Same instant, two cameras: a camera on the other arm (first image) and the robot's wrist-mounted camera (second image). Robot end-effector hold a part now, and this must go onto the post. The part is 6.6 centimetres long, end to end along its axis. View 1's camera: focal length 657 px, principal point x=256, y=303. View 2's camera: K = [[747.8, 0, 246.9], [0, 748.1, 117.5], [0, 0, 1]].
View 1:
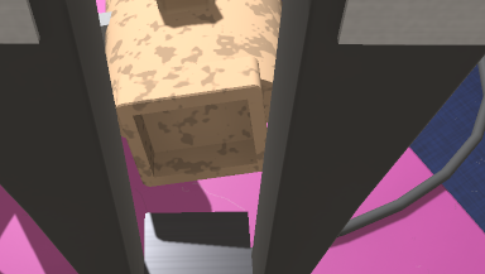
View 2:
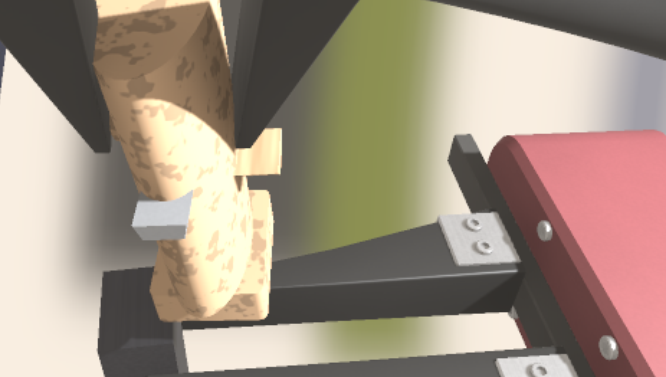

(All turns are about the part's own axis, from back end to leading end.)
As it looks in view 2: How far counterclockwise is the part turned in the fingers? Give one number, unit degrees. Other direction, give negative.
-9.7

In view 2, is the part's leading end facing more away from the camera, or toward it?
Away

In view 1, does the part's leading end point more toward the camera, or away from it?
Toward
